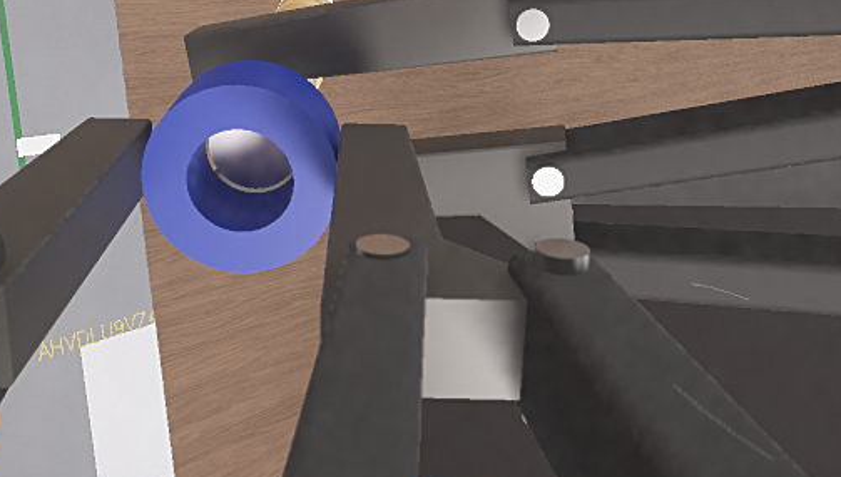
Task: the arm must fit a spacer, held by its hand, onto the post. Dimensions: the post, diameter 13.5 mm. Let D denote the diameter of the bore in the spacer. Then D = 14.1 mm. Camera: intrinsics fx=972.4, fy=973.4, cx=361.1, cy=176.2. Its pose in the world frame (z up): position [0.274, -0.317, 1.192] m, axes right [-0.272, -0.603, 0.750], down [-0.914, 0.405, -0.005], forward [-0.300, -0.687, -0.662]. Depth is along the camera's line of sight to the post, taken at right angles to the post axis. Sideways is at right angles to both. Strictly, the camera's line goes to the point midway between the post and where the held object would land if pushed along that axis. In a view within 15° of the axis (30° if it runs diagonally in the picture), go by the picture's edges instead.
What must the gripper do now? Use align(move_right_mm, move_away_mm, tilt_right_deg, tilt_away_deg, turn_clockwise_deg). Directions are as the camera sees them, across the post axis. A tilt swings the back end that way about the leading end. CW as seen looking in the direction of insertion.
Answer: align(0.0, 0.0, 0, 0, 0)
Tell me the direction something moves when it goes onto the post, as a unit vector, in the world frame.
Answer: [0.00, -0.79, -0.62]
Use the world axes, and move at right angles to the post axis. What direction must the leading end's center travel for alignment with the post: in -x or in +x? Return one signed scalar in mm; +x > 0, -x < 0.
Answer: 0.0
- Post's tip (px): (254, 145)
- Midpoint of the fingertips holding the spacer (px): (247, 153)
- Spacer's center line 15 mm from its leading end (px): (241, 179)
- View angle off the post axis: 18°
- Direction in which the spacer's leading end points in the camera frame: [0.01, -0.31, 0.95]
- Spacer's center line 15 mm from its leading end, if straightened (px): (240, 179)
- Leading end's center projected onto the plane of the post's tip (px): (254, 145)
